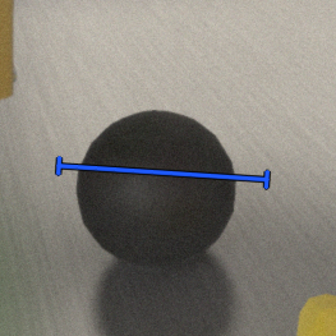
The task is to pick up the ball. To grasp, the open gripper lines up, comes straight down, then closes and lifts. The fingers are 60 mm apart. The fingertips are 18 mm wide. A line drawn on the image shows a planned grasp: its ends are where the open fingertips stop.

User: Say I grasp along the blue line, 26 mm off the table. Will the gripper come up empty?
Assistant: No
